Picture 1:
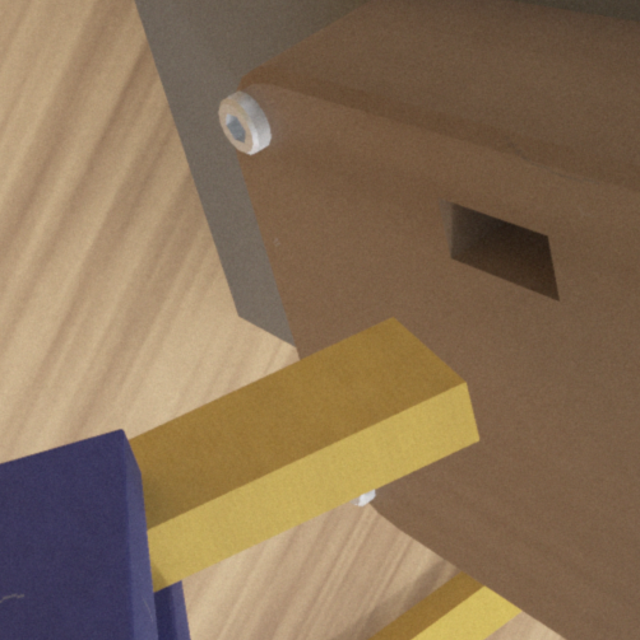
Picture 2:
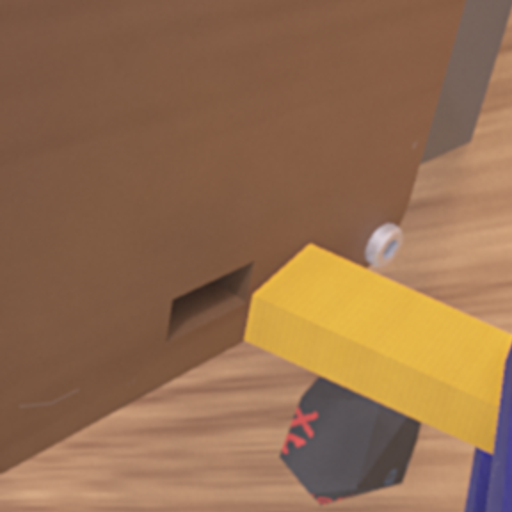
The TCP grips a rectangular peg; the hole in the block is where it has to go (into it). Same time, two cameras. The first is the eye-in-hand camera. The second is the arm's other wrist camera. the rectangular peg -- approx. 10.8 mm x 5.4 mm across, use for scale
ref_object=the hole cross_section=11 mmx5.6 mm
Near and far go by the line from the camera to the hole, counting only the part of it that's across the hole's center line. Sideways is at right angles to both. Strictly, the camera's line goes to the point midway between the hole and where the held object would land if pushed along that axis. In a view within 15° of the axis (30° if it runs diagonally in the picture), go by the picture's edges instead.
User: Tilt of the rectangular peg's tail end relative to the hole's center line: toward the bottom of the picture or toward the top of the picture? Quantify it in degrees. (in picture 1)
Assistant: up, 8 degrees

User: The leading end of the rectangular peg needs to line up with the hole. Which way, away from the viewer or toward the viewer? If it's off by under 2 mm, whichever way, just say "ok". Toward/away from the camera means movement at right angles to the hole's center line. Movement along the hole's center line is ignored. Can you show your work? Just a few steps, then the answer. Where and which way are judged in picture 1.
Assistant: Picture 1: tip at (435, 376), hole at (496, 247)
Picture 2: tip at (278, 290), hole at (211, 301)
Let g be the gap along the axis, d the offset away from picture 1's camera, and s the offset downward in picture 1
s ≈ 5.3 mm
In picture 1 it looks 8.8 mm out along the axis: 0.85 g + 0.52 d - 0.02 s = 8.8
In picture 2 it looks -4.4 mm across the axis (down is positive): -1.0 d - 0.08 s = -4.4
Solving: g = 8.0 mm, d = 4.0 mm
Final answer: toward

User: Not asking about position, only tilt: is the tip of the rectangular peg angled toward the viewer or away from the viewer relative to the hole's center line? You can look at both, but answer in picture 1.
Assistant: toward
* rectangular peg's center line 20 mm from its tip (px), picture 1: (190, 490)
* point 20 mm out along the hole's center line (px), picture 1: (280, 388)
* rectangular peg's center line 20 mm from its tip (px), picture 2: (466, 376)
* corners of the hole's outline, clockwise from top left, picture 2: (172, 299), (254, 260), (246, 302), (165, 343)
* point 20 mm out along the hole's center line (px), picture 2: (363, 406)
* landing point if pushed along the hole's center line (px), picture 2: (217, 249)
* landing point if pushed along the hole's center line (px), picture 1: (515, 322)

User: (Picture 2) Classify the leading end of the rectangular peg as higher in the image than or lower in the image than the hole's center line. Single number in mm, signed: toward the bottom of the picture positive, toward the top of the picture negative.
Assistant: -4.5

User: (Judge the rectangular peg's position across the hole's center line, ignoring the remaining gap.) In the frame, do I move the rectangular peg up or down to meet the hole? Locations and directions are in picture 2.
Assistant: down
